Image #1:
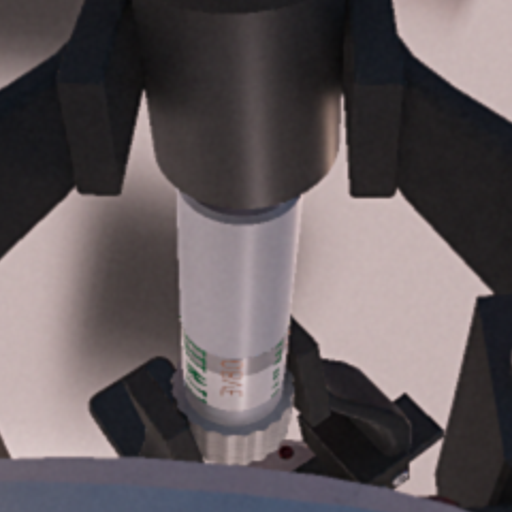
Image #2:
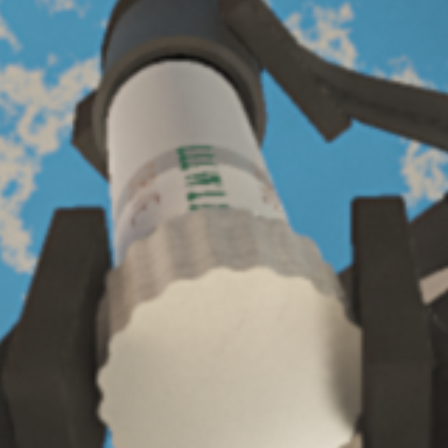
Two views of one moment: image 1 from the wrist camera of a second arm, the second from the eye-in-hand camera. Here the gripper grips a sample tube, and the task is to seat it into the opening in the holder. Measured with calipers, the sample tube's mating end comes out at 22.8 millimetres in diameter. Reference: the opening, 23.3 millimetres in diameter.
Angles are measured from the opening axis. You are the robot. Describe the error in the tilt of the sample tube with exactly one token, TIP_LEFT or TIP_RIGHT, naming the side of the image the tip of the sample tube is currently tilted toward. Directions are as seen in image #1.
TIP_RIGHT
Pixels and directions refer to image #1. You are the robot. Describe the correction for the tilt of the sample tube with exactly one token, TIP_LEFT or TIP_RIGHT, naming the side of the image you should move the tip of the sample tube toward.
TIP_LEFT
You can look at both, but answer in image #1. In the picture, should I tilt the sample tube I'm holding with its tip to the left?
Yes
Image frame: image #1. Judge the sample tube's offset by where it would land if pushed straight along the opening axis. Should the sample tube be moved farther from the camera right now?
No
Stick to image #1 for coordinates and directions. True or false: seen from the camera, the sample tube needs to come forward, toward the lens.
True
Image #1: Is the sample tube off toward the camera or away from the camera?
away from the camera
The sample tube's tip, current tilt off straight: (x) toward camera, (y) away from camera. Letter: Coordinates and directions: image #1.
y
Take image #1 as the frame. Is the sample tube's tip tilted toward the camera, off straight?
No.
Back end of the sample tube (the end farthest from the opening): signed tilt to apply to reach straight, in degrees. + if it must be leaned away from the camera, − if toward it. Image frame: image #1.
3°
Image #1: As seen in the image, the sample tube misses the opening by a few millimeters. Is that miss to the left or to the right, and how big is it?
To the left, 1.4 mm
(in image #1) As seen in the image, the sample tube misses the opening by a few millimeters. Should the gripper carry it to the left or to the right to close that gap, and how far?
To the right, 1.4 mm
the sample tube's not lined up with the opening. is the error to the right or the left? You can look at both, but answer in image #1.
to the left
